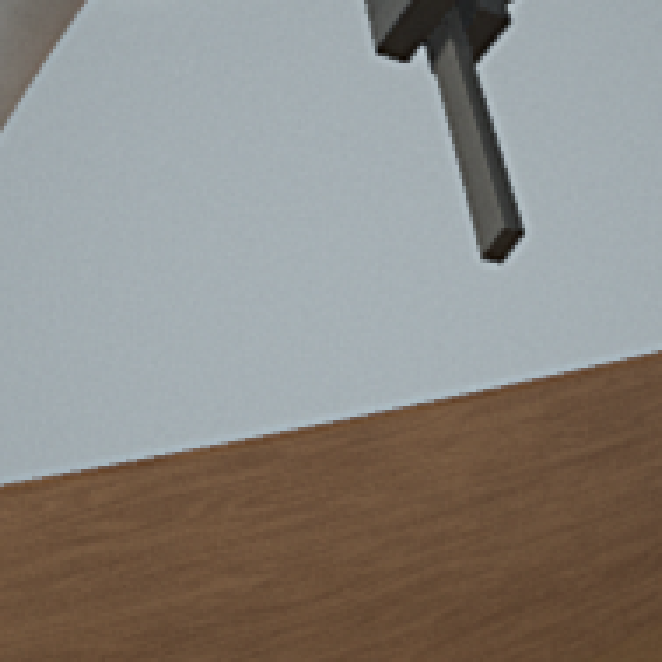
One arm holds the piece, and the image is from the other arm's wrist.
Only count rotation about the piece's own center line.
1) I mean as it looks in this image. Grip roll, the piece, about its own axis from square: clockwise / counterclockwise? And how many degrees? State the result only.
Counterclockwise, 6°
